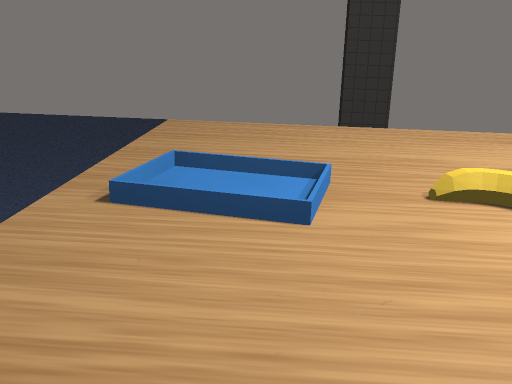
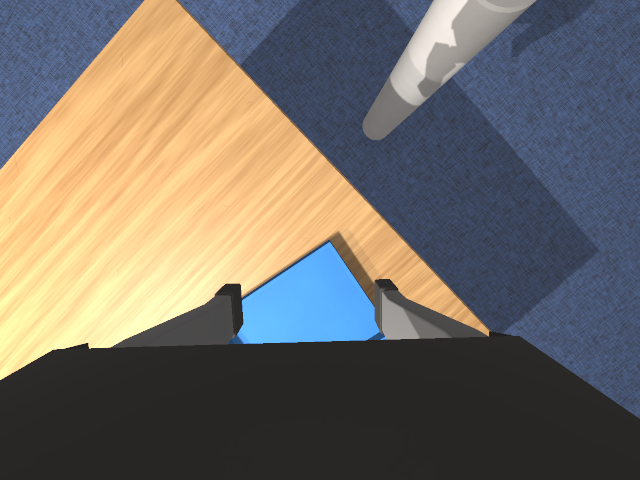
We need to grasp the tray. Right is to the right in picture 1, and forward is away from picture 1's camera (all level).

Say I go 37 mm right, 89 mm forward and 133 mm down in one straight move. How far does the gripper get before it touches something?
All the way
